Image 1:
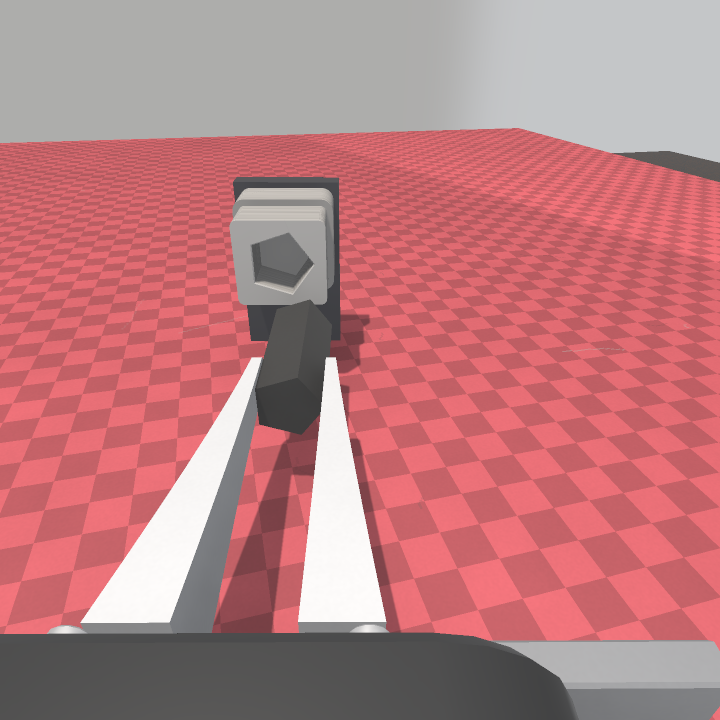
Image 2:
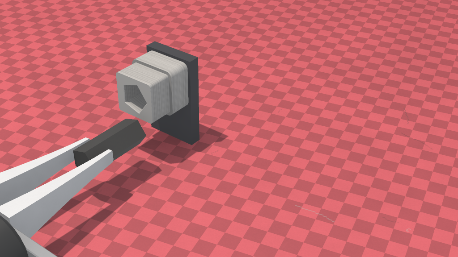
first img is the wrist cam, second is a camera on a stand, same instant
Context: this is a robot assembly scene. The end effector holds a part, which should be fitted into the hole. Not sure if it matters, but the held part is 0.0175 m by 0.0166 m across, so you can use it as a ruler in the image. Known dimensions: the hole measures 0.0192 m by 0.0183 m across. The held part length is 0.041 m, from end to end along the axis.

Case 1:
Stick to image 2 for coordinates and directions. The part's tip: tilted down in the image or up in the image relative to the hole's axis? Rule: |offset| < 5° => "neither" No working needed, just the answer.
neither
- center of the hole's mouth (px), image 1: (280, 264)
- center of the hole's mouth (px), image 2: (134, 98)
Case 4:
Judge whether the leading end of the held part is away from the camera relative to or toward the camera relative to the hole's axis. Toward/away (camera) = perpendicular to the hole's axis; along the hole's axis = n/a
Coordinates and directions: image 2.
away
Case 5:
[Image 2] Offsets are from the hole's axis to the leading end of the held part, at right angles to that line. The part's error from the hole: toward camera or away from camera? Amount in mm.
Away from camera, 6.4 mm.
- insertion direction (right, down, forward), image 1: [-0.03, -0.52, 0.85]
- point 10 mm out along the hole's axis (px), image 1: (276, 277)
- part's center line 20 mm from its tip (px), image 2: (111, 145)
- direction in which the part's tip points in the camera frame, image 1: [-0.01, -0.54, 0.84]
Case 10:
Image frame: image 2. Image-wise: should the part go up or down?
Up
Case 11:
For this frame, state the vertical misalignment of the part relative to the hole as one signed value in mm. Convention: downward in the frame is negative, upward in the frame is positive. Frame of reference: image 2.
-16.9 mm
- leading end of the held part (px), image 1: (302, 324)
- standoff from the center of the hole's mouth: 7.1 mm
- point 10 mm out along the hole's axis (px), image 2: (122, 104)
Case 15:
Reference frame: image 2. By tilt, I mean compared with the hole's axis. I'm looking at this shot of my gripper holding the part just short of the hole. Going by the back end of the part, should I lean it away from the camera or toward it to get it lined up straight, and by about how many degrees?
Toward the camera, 2°
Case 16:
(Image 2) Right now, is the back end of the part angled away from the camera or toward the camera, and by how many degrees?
Away from the camera, 2 degrees
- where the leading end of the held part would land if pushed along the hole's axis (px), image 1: (303, 314)
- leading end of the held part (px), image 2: (135, 130)
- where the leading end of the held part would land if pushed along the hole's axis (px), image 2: (143, 125)
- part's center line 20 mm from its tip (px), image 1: (296, 359)
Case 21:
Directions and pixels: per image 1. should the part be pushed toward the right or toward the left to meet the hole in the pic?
toward the left
